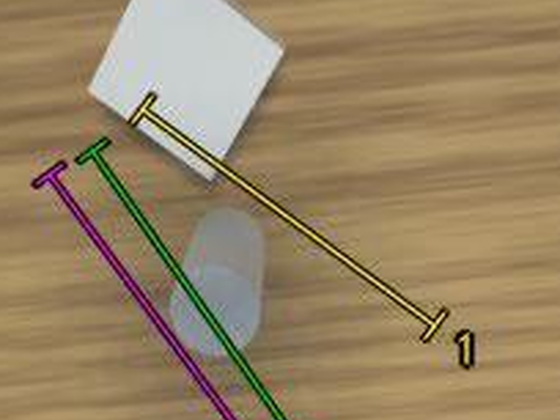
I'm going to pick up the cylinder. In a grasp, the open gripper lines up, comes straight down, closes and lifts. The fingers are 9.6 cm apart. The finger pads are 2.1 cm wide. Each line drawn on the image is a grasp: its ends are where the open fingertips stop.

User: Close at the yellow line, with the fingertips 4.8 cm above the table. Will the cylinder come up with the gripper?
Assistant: No.
